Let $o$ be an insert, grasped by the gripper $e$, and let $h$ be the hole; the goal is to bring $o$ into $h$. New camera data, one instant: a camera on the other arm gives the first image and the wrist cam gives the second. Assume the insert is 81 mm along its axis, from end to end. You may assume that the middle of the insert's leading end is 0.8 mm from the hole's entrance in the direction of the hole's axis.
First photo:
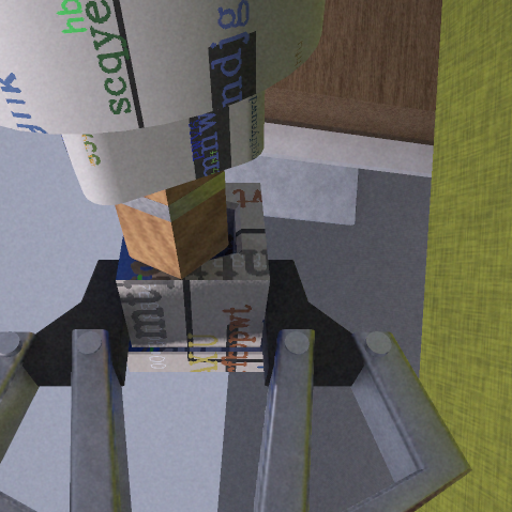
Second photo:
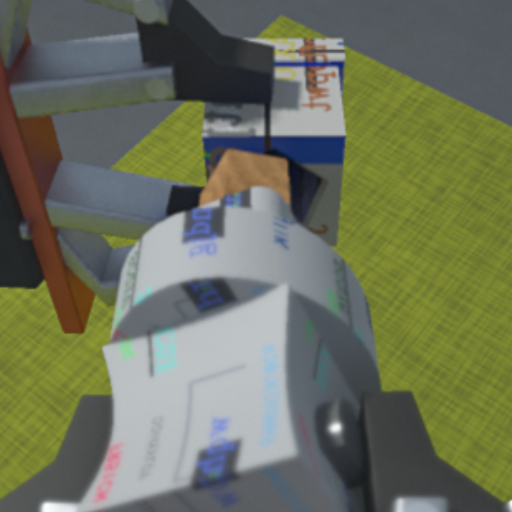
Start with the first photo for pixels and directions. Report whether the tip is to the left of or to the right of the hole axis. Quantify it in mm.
left, 3.3 mm
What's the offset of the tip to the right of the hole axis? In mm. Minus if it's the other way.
-3.3
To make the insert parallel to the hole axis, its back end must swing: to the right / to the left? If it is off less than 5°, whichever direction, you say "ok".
ok
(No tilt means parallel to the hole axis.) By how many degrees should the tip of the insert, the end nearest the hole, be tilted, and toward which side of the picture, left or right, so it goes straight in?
4° to the left
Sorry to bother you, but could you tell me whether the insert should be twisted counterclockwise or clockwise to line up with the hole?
Clockwise
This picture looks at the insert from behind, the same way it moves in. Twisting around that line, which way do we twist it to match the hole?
Clockwise.
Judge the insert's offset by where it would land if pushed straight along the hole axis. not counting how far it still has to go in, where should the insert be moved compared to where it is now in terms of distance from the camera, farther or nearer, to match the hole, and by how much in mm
farther, 4.7 mm
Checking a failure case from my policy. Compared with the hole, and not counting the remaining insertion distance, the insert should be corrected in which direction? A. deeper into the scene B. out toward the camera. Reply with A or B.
A
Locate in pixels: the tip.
[178, 242]
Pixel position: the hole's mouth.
[194, 226]
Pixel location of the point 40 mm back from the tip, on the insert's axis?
[143, 34]
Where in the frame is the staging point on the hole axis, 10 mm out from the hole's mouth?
[193, 189]
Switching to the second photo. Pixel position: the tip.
[249, 186]
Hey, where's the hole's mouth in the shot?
[274, 195]
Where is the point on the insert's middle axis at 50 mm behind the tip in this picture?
[249, 375]
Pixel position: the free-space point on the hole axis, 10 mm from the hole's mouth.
[275, 228]
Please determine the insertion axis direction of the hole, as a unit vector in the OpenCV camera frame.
[-0.02, -0.79, 0.62]
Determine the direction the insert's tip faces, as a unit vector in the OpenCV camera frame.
[-0.03, -0.74, 0.67]
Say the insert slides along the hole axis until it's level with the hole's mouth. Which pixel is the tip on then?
[249, 183]
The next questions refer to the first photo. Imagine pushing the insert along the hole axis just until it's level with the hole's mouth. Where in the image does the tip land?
[179, 245]
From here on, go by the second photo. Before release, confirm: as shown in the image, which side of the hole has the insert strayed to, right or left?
Left
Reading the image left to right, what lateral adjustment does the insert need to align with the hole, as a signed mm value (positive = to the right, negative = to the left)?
+5.0 mm
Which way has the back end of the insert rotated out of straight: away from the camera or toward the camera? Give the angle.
Toward the camera, 4°
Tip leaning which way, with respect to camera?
Away from the camera.
